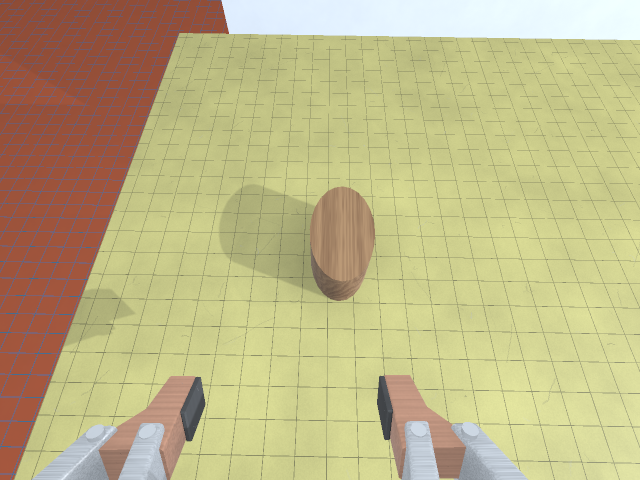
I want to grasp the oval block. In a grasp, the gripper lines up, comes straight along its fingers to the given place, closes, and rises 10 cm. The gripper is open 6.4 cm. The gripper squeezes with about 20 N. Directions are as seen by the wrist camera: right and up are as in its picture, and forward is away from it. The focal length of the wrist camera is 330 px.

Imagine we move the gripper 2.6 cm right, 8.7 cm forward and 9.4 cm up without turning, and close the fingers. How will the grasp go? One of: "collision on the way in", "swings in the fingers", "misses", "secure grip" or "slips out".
misses
